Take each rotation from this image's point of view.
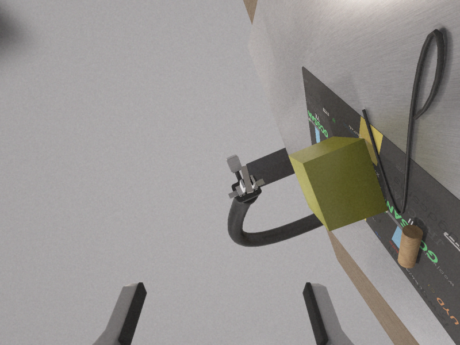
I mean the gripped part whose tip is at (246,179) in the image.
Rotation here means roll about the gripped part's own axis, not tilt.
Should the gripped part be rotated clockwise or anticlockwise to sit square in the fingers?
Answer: Anticlockwise

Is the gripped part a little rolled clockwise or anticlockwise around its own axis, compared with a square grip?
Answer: Clockwise
